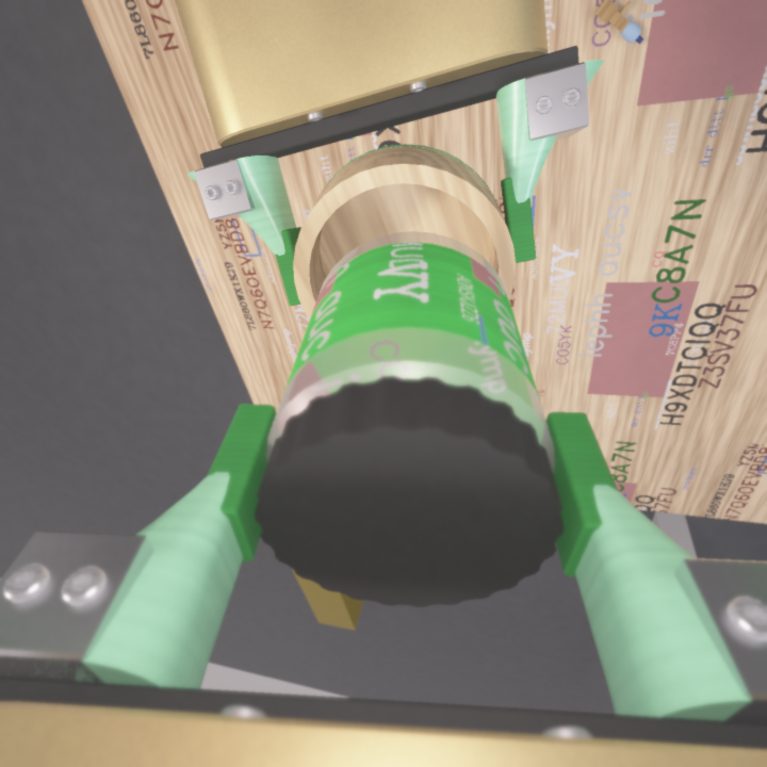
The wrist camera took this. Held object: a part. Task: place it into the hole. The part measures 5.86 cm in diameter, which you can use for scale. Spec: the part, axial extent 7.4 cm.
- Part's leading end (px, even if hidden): (411, 322)
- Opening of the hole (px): (402, 282)
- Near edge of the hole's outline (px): (406, 183)
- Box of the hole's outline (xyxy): [309, 183, 498, 358]
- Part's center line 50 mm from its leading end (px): (408, 440)
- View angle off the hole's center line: 26.5 deg
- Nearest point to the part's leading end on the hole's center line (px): (400, 324)
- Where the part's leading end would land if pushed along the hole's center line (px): (412, 280)
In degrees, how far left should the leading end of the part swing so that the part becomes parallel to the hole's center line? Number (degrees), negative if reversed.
0.1
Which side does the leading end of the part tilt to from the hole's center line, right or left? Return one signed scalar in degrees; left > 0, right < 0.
-0.1
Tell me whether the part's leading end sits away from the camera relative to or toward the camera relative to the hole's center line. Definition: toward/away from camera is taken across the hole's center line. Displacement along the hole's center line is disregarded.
Toward
